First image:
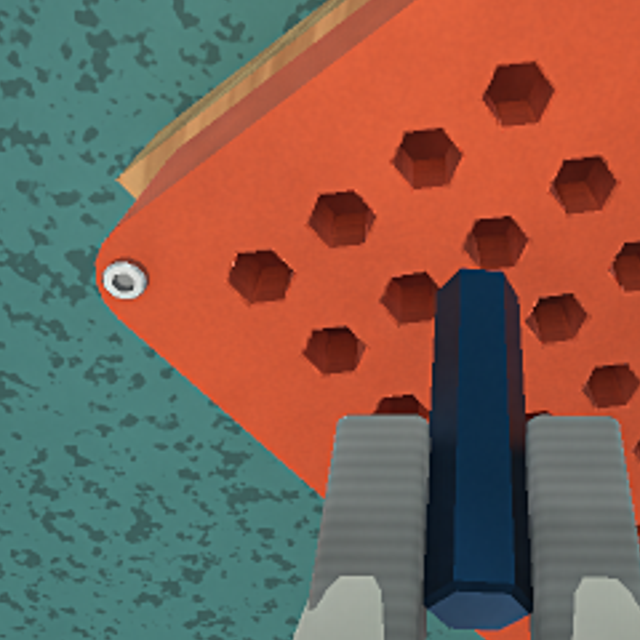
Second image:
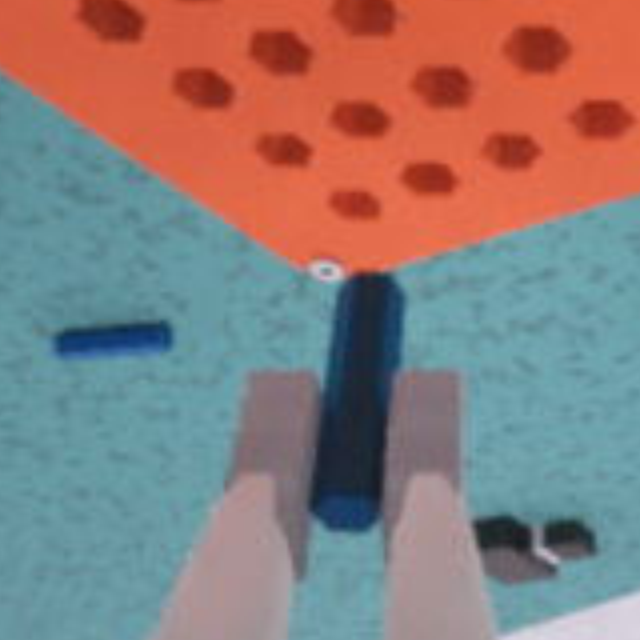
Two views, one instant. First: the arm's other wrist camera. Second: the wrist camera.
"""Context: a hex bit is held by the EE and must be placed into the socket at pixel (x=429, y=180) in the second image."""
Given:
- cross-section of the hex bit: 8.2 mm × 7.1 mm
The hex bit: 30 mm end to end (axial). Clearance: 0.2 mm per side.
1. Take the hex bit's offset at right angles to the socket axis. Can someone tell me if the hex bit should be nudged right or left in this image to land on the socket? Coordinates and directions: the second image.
It should be nudged right.

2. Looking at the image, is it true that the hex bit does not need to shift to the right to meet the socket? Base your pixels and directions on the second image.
No

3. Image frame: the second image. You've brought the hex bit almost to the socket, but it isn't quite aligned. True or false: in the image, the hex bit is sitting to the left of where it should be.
True

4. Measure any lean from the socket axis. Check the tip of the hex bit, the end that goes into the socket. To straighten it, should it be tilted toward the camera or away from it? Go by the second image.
Toward the camera

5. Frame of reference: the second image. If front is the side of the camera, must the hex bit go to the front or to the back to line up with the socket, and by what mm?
To the back, 5.5 mm.

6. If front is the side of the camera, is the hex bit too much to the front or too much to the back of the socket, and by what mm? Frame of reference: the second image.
Too much to the front, 5.5 mm.

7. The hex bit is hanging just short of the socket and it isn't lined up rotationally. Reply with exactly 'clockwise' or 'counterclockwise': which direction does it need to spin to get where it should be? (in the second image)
counterclockwise

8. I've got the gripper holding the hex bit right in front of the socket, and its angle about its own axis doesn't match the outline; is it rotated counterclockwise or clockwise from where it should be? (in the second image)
It's rotated 11° clockwise from where it should be.

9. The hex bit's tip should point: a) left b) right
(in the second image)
b

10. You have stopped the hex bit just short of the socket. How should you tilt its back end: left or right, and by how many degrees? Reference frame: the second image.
Left, 3°

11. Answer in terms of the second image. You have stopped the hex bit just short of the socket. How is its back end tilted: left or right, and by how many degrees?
Right, 3°
